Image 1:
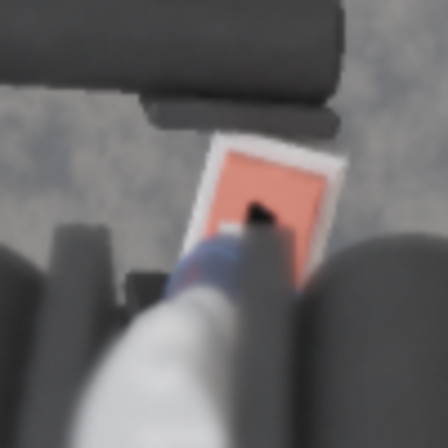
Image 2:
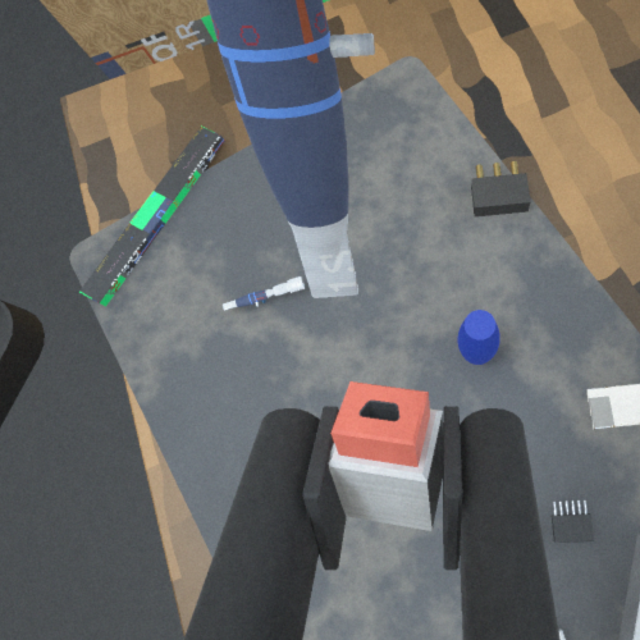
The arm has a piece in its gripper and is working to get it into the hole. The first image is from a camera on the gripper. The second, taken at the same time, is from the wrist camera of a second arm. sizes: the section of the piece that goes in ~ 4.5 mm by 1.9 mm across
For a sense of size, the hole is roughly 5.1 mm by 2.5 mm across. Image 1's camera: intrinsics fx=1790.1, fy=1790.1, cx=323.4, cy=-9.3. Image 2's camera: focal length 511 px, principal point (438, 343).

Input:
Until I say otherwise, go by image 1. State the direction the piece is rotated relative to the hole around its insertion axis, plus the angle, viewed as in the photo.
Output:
counterclockwise, 15°
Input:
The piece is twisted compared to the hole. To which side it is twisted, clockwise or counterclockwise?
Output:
Counterclockwise
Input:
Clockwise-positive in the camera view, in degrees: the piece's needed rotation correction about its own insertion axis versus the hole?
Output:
15°
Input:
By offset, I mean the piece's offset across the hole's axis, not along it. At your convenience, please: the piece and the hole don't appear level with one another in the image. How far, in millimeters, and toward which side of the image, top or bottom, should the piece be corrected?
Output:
Toward the bottom, 1.8 mm
